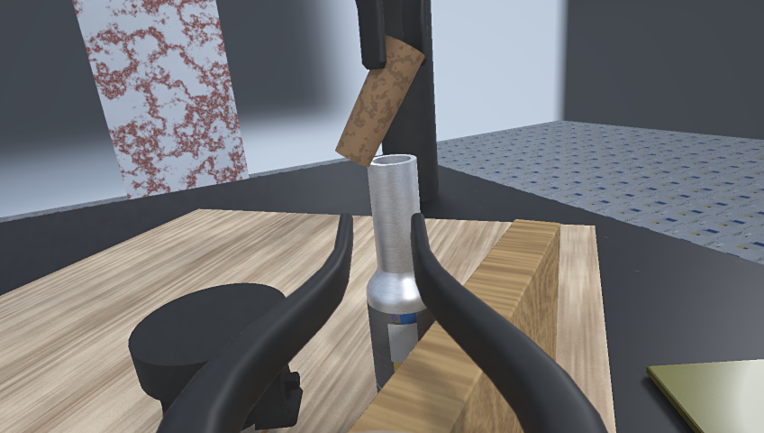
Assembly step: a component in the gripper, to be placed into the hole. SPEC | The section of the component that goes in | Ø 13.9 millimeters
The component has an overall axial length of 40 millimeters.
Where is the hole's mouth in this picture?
(391, 159)
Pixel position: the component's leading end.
(352, 158)
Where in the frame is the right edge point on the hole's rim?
(411, 157)
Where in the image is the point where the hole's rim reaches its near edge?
(392, 163)
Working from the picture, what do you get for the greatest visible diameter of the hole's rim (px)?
39 px
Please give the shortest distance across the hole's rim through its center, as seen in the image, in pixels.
8 px
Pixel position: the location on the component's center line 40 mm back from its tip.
(404, 47)
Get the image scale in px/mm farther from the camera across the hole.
0.6
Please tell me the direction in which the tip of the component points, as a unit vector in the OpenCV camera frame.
[-0.44, 0.87, 0.22]
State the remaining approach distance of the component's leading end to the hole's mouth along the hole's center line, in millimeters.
3.5 mm
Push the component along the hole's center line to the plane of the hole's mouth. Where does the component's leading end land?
(353, 168)
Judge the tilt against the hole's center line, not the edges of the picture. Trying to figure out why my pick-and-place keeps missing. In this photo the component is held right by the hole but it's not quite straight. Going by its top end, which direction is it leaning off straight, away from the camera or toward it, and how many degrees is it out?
Away from the camera, 4°
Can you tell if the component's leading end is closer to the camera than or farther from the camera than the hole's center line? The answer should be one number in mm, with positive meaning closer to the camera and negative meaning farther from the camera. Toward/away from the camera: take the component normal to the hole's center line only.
8.4
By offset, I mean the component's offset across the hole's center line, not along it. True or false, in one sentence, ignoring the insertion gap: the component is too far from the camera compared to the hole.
False, it is not too far from the camera.
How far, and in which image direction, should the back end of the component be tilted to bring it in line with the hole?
31° to the left
